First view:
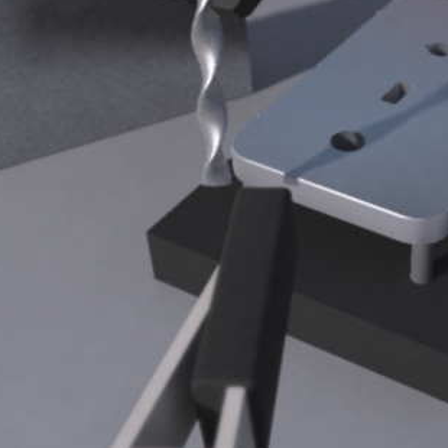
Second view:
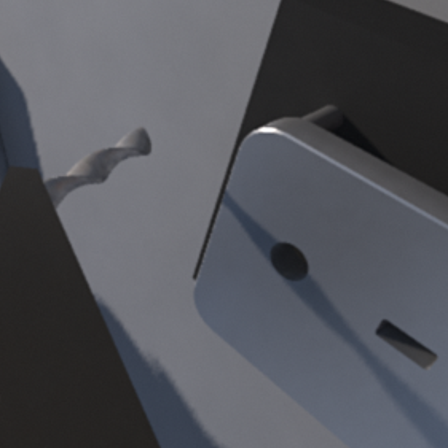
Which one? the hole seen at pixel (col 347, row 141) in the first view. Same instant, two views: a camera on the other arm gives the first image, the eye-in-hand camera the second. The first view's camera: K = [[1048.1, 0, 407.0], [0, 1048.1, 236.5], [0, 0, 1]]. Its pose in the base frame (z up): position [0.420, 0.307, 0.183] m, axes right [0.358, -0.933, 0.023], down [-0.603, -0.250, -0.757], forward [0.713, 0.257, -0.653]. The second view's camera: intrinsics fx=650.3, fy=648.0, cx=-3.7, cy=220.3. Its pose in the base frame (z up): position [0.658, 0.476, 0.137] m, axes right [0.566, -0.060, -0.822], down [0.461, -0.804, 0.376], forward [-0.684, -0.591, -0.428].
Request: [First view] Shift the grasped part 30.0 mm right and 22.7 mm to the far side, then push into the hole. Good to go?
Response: No. Swing the grasped part's rear end 11.5° to the near side, pivoting on its leading end. Then make that move, and guide it straight in.

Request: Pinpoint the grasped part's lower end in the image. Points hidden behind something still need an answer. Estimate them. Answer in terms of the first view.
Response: (216, 183)

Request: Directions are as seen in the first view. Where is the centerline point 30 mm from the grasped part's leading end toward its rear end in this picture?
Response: (208, 48)

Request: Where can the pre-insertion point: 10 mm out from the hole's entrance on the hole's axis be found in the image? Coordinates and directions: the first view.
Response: (347, 106)

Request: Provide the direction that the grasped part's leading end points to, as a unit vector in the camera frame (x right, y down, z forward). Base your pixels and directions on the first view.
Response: [-0.03, 0.87, 0.49]

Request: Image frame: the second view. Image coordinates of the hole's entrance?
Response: (288, 261)

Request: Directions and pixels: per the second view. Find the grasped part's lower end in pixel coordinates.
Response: (144, 140)

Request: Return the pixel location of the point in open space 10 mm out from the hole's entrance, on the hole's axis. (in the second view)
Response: (256, 282)

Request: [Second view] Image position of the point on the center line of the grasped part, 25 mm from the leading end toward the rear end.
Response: (71, 182)

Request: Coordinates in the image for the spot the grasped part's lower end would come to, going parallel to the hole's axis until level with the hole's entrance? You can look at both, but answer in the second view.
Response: (168, 129)

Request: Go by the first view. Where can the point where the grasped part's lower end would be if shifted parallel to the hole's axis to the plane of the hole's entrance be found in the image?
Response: (219, 209)

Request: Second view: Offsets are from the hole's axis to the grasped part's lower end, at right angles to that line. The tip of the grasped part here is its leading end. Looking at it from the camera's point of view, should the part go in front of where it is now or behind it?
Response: front

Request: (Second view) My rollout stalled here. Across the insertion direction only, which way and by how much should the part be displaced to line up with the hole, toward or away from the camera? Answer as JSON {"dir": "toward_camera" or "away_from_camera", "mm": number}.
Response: {"dir": "toward_camera", "mm": 10.7}
